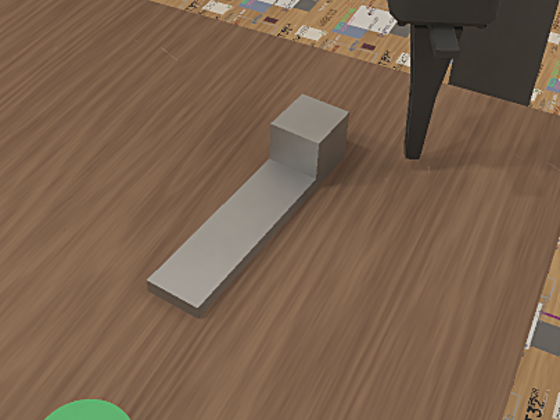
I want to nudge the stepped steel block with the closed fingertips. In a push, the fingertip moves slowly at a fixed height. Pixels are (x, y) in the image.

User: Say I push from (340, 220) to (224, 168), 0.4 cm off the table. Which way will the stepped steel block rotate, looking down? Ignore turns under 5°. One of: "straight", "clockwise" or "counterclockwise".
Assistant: clockwise
